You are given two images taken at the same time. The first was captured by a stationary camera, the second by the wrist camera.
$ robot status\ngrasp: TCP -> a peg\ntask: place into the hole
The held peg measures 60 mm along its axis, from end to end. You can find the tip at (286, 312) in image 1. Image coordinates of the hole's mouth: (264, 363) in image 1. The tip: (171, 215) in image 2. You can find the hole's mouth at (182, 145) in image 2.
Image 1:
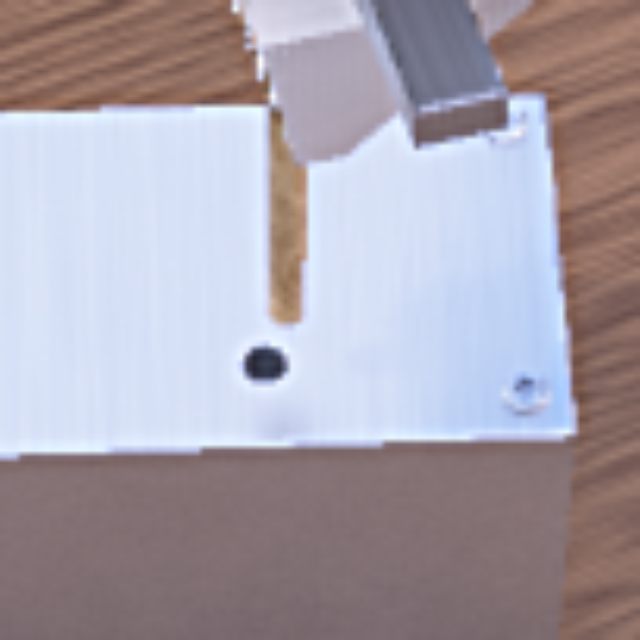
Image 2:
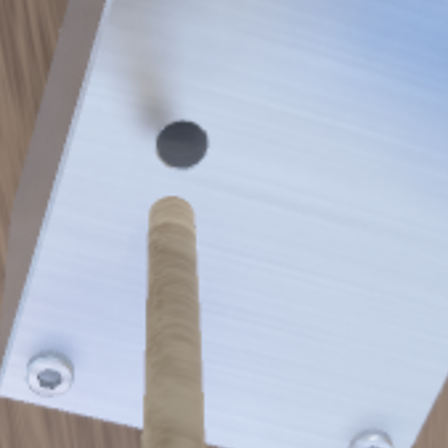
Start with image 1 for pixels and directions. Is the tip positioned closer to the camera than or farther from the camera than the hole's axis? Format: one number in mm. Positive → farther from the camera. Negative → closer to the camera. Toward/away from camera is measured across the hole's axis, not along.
-1

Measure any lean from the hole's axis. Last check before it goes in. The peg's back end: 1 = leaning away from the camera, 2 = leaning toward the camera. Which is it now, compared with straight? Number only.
2

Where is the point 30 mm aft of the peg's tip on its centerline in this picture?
(286, 171)

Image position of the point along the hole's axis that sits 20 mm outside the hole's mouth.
(264, 265)

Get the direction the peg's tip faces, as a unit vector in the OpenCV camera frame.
[0.00, 0.48, 0.88]

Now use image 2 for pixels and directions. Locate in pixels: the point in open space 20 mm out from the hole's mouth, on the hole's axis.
(198, 234)

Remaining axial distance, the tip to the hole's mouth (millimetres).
12 mm

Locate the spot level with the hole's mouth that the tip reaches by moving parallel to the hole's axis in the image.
(163, 163)

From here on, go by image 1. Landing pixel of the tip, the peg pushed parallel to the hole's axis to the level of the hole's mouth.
(286, 371)

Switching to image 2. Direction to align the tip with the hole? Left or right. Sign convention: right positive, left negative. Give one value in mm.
2

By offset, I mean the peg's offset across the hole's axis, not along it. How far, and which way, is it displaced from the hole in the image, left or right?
2 mm left

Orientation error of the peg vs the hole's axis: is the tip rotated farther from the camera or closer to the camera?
farther
